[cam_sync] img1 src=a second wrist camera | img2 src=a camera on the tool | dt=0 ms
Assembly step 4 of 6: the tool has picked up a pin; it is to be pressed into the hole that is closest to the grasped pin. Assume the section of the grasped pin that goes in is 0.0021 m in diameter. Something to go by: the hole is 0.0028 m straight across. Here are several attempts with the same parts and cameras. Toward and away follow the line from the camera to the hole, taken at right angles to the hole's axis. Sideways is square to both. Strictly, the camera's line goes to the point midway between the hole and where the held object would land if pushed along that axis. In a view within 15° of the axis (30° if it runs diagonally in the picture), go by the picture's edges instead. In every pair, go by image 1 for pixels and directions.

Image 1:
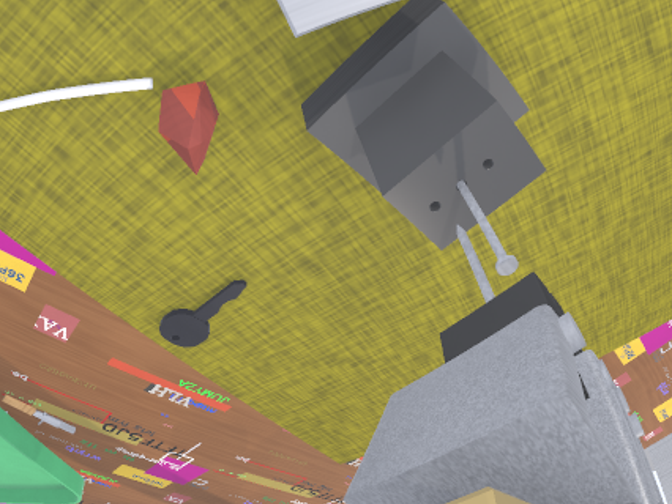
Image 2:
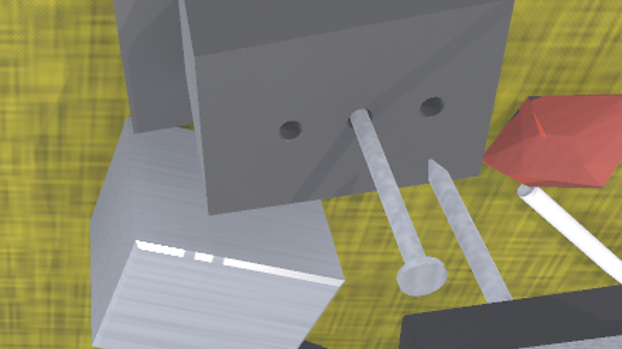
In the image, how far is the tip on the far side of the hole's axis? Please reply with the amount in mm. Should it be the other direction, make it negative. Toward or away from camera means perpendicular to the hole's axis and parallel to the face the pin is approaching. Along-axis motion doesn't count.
-1
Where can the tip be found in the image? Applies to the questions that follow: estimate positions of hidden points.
[457, 224]

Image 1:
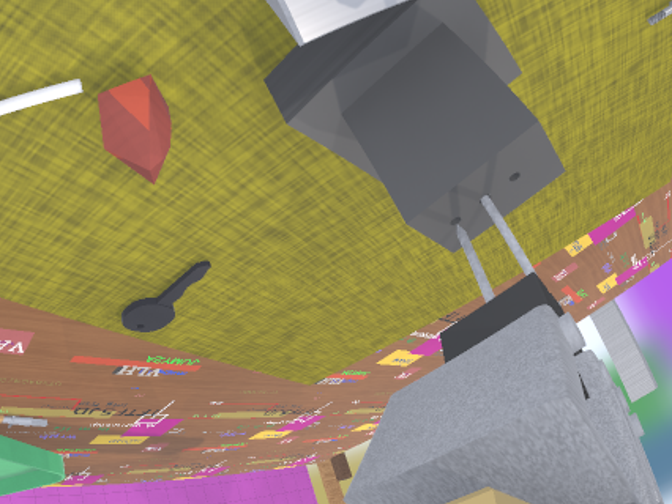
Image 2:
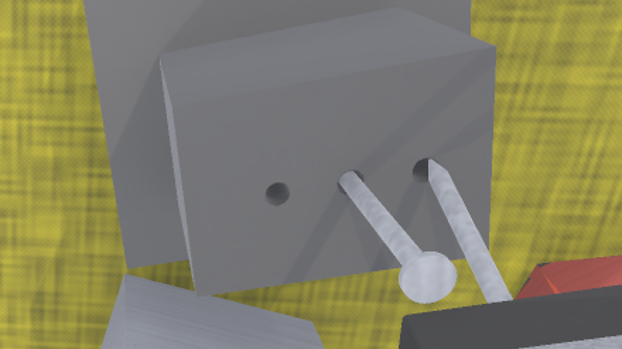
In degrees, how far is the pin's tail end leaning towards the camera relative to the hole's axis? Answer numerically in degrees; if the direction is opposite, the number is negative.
20.5
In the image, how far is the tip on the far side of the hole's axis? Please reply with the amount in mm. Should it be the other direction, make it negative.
1
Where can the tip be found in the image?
[457, 224]

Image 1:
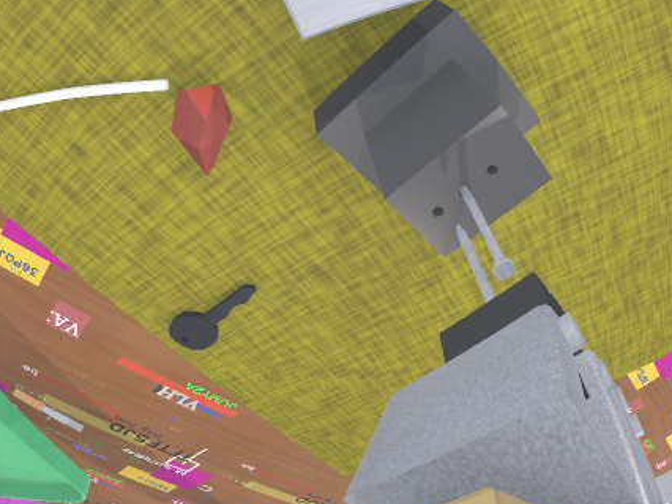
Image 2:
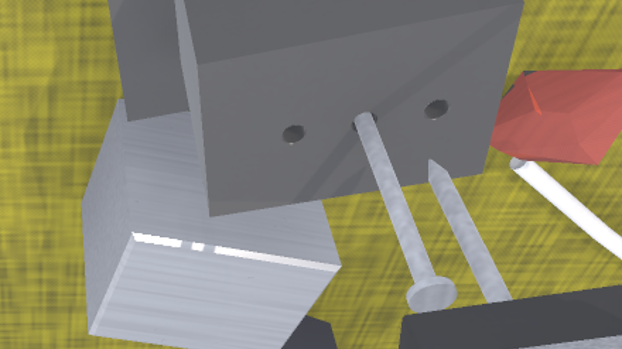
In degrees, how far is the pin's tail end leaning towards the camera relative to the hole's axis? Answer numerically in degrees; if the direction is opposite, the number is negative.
-3.5
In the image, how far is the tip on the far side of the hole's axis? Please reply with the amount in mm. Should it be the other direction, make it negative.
-1
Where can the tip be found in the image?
[457, 224]

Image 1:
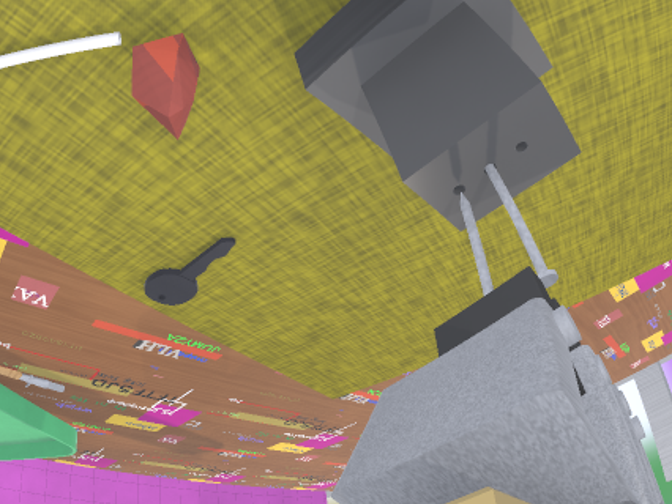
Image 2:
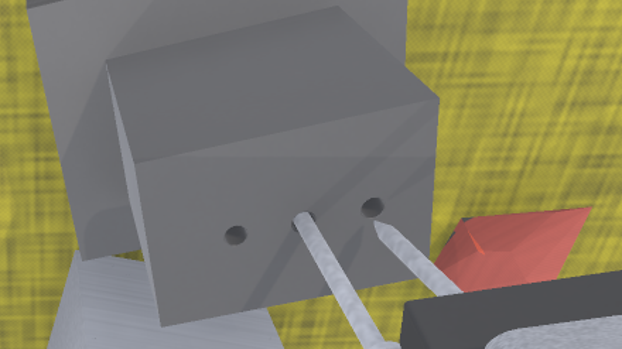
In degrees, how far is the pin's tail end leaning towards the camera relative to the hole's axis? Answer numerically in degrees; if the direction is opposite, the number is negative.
-1.9
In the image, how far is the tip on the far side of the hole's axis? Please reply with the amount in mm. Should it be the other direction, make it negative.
-1
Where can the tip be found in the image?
[461, 192]

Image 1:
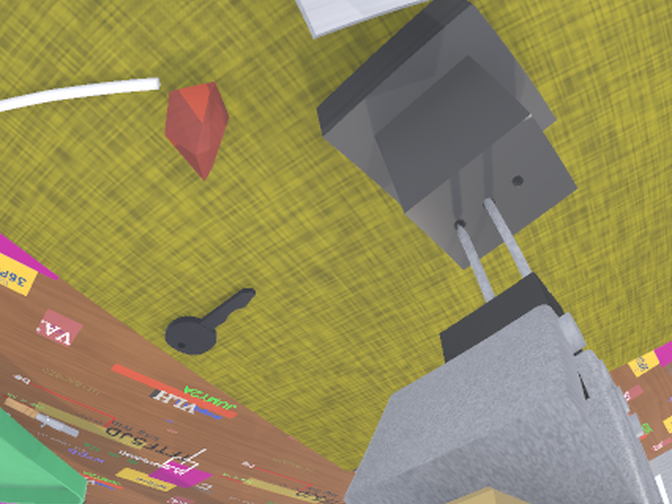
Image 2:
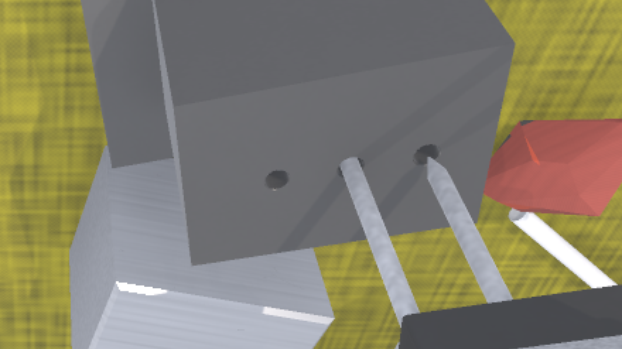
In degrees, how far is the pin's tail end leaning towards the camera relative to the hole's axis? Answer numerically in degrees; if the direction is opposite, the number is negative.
0.3
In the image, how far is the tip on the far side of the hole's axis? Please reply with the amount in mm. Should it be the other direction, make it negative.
0
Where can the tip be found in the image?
[458, 225]
